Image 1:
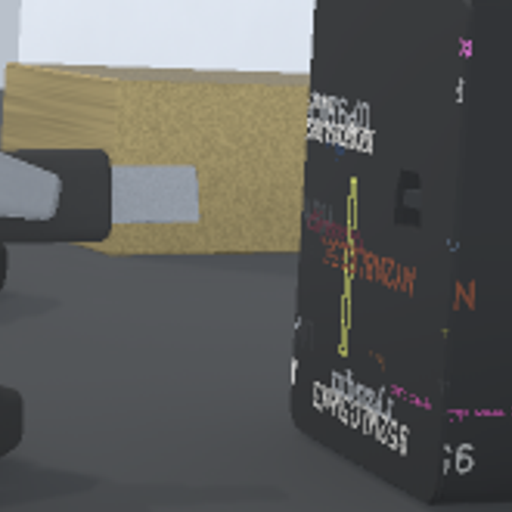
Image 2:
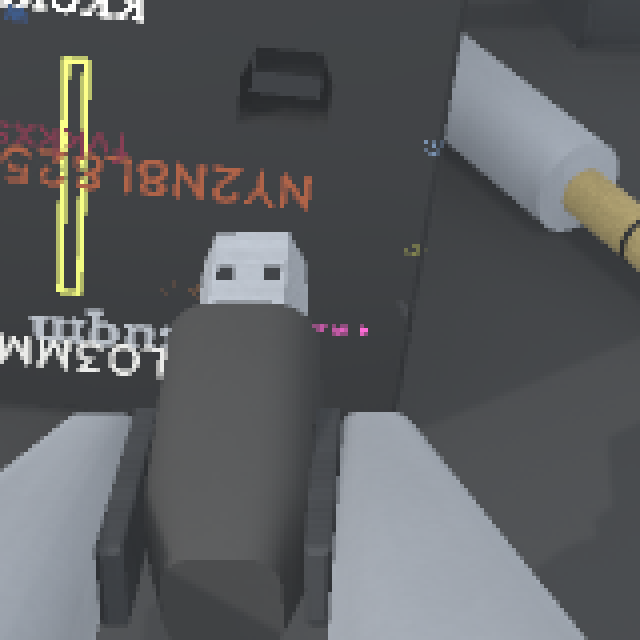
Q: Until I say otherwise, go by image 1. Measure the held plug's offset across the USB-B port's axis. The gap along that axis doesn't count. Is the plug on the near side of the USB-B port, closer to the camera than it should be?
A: No
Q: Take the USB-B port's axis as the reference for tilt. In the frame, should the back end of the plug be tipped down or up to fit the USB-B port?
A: up
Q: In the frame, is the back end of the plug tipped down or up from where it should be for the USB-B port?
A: down
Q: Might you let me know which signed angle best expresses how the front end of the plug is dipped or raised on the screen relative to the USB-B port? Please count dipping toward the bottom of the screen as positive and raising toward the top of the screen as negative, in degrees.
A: -2°
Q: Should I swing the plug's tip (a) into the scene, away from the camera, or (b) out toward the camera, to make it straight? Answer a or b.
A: a
